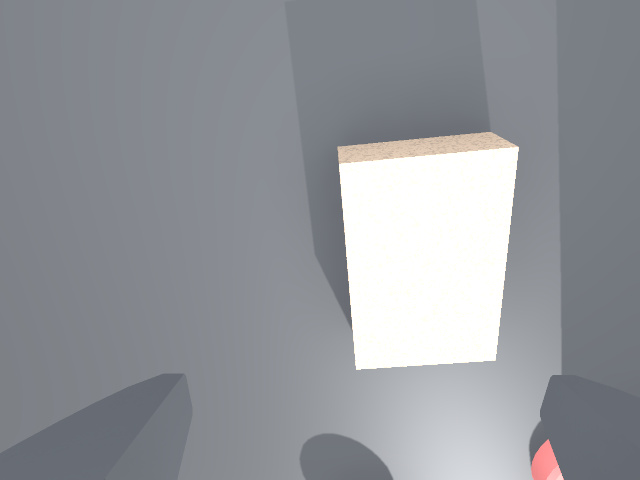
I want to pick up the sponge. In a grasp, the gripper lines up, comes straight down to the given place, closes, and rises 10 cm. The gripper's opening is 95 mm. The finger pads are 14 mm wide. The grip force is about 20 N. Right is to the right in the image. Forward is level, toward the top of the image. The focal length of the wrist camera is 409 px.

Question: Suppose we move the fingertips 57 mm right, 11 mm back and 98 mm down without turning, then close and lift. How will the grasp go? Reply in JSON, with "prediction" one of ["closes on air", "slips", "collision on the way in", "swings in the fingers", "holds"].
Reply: {"prediction": "collision on the way in"}

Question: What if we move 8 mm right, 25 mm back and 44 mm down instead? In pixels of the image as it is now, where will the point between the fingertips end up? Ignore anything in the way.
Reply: (372, 353)

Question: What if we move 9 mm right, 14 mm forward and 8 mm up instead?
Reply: (408, 375)

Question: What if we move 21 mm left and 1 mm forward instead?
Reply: (288, 389)

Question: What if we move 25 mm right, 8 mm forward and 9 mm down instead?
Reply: (455, 346)

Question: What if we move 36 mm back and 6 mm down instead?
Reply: (358, 462)

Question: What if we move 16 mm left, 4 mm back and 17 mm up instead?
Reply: (302, 460)

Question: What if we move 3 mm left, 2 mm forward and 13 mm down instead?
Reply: (351, 355)
